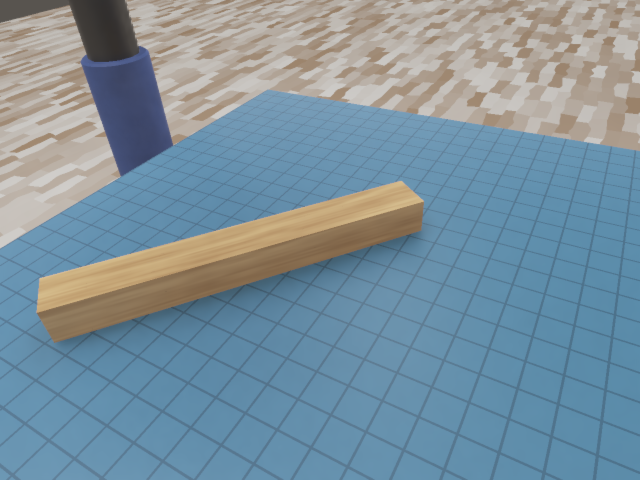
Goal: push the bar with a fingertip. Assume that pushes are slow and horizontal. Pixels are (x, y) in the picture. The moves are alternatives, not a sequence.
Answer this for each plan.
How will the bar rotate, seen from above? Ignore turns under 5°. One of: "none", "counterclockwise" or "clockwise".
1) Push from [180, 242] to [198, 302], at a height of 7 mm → counterclockwise
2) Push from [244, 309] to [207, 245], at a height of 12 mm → clockwise
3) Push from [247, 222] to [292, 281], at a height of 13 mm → clockwise
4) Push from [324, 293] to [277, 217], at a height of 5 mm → counterclockwise
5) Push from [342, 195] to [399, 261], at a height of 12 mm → clockwise
